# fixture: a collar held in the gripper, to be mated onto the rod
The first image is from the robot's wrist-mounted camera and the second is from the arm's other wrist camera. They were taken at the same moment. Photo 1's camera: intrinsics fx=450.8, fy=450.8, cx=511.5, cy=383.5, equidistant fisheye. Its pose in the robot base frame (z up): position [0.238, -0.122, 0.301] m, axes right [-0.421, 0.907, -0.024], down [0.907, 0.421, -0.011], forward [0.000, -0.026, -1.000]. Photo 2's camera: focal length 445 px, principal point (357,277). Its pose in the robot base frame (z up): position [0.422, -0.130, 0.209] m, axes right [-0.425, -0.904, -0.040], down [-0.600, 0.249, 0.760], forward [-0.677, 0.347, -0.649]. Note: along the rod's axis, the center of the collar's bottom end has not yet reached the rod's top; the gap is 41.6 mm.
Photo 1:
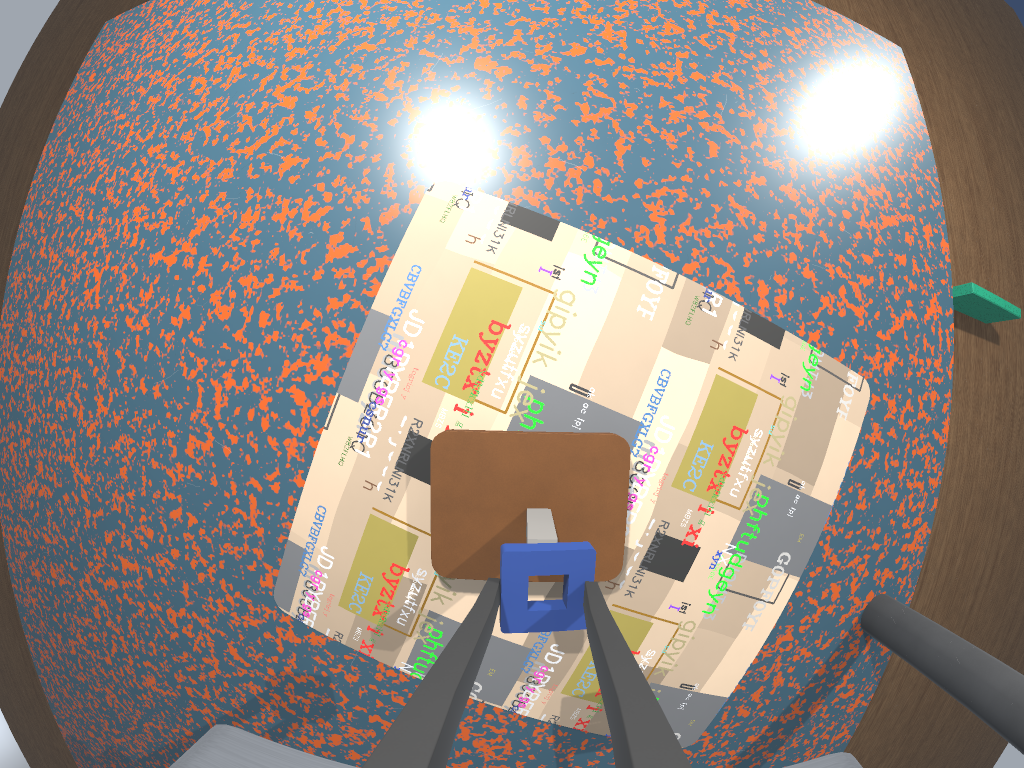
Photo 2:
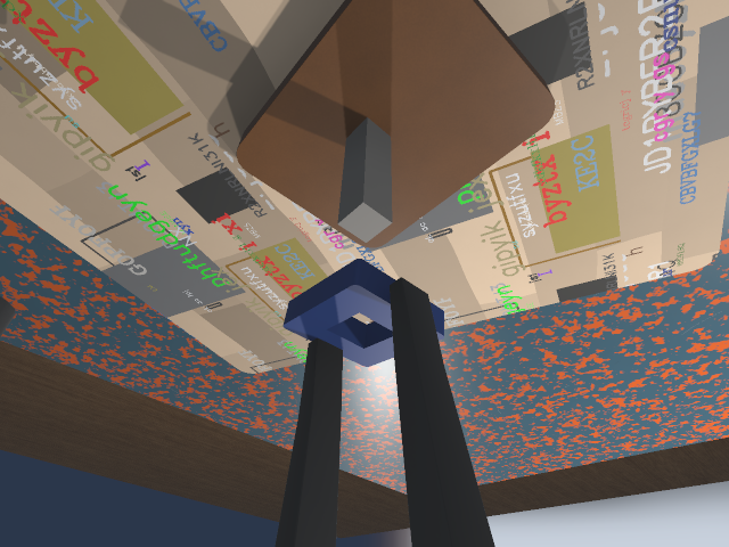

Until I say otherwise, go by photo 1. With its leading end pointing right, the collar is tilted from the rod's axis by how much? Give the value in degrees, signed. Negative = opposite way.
-6.3
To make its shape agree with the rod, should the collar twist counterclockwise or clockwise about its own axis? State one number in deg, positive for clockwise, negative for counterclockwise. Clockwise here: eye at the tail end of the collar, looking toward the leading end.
0.0
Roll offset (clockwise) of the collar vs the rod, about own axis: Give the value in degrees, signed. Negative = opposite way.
0.0
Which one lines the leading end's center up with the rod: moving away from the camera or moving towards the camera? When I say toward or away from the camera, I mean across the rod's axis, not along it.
Away
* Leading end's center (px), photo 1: (544,583)
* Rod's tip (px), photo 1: (542,553)
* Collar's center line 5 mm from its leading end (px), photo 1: (546,588)
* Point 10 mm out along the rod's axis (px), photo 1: (542,559)
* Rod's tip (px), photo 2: (364,223)
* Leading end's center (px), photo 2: (364,306)
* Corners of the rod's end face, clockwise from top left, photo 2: (337,224), (363,202), (392,223), (366,243)
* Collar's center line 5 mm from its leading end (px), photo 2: (363,319)
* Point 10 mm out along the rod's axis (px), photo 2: (364,241)
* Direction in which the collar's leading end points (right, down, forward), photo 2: [0.11, -0.81, 0.58]
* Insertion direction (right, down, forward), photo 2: [0.04, -0.76, 0.65]
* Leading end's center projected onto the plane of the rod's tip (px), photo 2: (367,224)
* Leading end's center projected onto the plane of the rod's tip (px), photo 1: (540,551)
